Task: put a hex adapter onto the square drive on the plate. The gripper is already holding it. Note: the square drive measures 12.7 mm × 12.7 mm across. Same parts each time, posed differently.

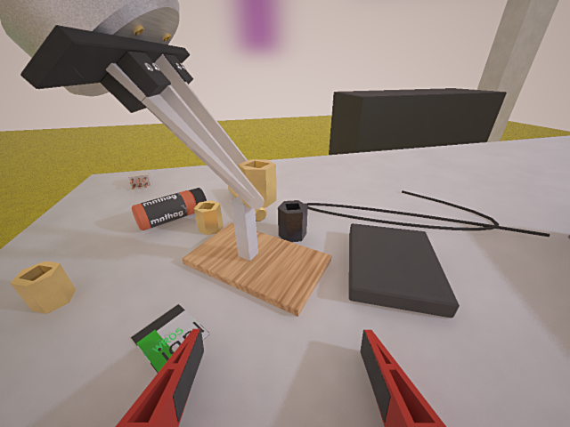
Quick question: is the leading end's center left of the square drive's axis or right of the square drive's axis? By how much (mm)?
Right, 11.7 mm
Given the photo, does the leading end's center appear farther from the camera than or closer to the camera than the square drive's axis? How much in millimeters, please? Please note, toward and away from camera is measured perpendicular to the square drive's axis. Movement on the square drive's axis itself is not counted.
Closer, 8.1 mm

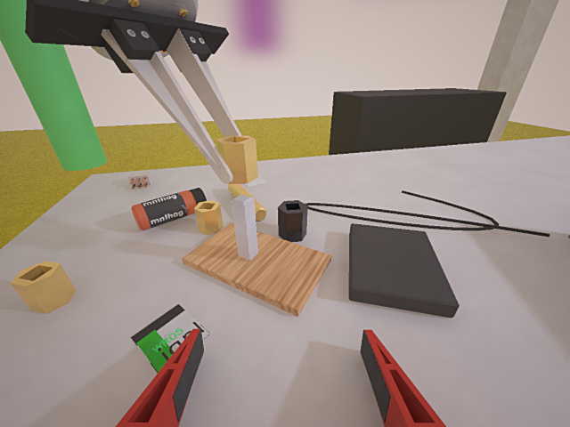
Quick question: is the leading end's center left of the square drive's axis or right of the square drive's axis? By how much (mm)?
0.0 mm
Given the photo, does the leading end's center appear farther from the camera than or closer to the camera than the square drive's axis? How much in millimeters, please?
0.0 mm

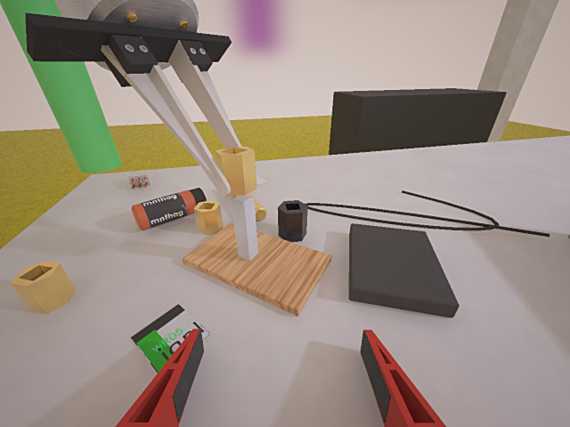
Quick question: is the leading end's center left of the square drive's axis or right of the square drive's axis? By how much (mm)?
Left, 1.7 mm
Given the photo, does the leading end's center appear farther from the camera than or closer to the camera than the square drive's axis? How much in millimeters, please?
Closer, 5.4 mm
